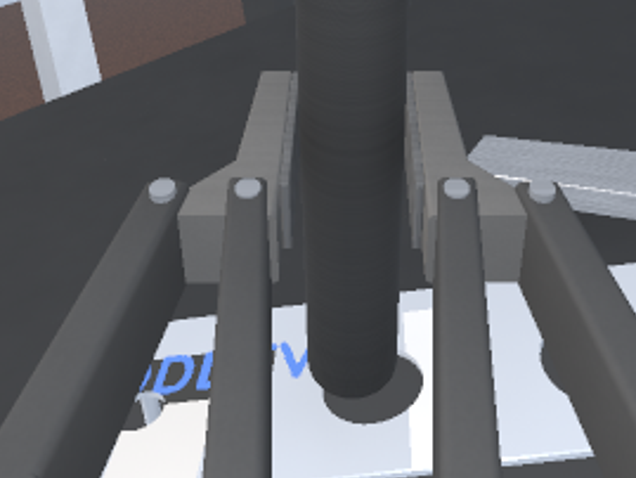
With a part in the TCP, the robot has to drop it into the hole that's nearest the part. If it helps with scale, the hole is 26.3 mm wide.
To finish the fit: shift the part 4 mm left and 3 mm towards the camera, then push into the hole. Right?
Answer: Not yet. That move goes the wrong way. Tilt the part's upper end 7° left and 16° away from the camera, pivoting on its tip. Shift the part 4 mm right and 3 mm towards the camera. Then guide it straight in.
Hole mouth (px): [372, 383]
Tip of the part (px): [352, 355]
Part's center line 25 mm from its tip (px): [352, 287]
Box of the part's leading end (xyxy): [307, 317, 396, 398]
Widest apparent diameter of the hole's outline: 102 px
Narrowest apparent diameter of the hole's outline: 75 px
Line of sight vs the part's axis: 36°
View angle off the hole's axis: 50°
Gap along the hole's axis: 7 mm
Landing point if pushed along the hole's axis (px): [356, 378]
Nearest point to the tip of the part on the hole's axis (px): [368, 360]
